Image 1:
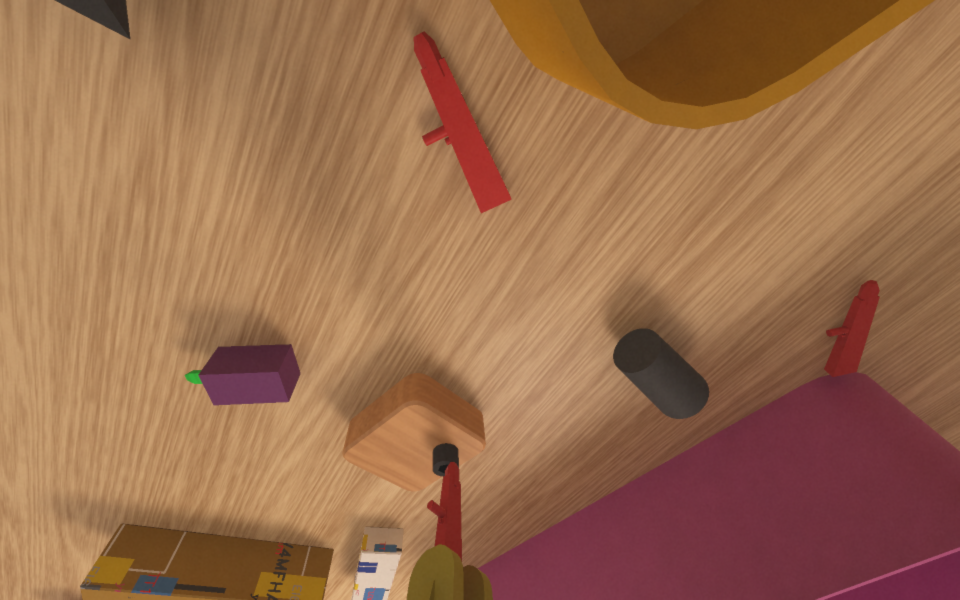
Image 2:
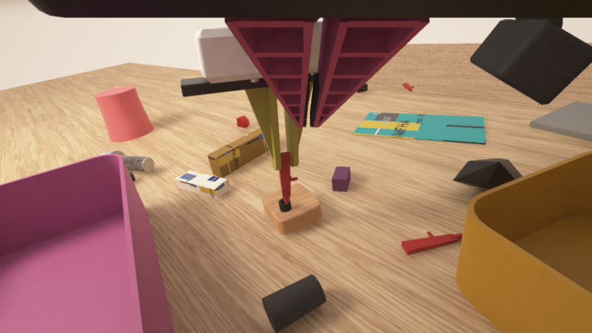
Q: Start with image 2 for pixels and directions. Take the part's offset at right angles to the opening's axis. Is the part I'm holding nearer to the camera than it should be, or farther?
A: It's nearer than it should be.
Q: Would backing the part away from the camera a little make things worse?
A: No
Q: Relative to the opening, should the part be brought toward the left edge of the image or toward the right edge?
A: It should be brought toward the left edge.
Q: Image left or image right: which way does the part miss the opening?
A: Image right
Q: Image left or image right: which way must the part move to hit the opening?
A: Image left
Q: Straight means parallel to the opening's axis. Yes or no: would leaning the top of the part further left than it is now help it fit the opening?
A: yes
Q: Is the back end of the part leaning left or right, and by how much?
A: Right, 5°
